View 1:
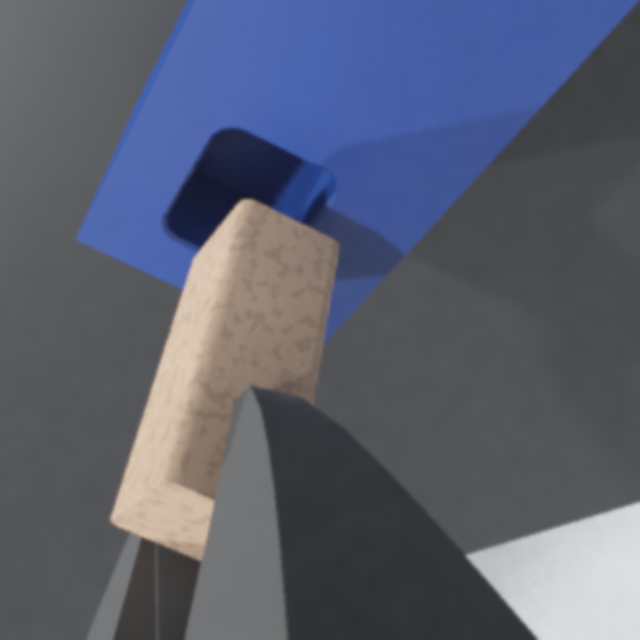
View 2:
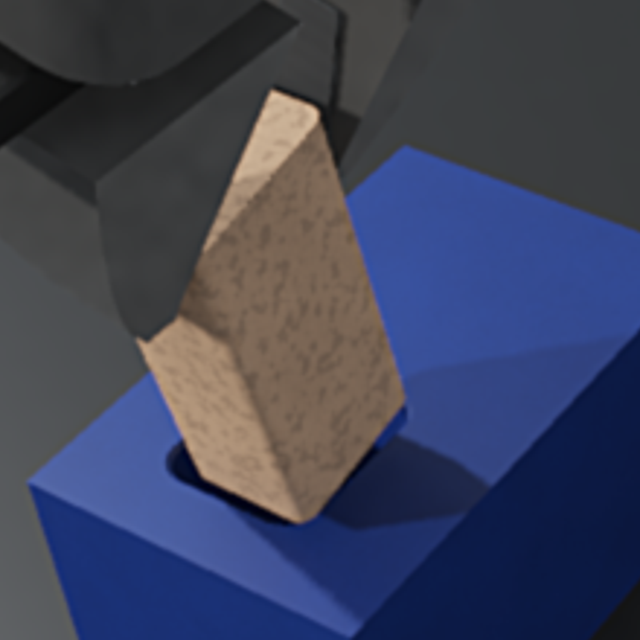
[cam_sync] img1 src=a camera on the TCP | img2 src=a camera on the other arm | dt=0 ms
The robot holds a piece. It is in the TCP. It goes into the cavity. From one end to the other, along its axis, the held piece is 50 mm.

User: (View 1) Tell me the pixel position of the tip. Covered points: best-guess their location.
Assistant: [262, 254]
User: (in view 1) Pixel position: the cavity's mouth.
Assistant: [246, 207]
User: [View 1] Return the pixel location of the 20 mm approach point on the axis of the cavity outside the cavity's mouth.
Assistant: [232, 281]
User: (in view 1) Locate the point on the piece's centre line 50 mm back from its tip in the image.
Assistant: [195, 526]
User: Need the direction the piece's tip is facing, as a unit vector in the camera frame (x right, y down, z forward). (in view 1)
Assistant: [0.26, -0.71, 0.65]
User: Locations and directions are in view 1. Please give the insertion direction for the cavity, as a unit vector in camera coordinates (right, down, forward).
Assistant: [0.19, -0.58, 0.79]
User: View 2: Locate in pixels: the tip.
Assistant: [302, 432]
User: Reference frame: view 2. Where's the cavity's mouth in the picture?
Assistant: [289, 435]
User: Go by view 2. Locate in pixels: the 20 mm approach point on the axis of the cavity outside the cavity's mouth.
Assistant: [269, 321]
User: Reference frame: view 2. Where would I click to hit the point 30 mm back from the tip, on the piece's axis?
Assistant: [243, 281]
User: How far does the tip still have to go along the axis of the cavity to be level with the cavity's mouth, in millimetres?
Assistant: 6.0 mm
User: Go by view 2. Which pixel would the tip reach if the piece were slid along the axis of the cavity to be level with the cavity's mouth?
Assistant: [308, 465]
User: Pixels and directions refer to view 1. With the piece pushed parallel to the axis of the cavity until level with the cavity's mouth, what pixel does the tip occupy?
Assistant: [266, 233]
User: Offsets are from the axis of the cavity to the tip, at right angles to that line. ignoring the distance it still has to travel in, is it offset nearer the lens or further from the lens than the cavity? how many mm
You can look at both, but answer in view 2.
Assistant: nearer the lens, 6.7 mm
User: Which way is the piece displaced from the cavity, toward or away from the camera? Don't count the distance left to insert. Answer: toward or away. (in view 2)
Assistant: toward
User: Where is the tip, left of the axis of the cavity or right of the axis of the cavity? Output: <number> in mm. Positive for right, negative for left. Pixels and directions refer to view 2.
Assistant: +1.8
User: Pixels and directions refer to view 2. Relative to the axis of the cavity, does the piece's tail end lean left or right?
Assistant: left
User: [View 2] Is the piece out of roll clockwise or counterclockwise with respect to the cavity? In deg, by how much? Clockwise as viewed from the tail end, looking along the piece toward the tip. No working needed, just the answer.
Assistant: clockwise, 1 degree
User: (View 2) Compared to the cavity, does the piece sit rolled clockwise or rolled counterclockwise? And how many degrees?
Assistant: clockwise, 1 degree
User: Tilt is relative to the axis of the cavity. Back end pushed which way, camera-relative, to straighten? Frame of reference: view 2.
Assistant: Away from the camera.
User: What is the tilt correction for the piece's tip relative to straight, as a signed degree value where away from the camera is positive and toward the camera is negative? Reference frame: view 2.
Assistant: -9°
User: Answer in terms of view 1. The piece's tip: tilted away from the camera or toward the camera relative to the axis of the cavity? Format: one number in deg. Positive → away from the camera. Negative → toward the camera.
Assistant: -11
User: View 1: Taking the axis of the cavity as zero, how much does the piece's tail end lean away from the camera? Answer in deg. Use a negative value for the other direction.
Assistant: +11
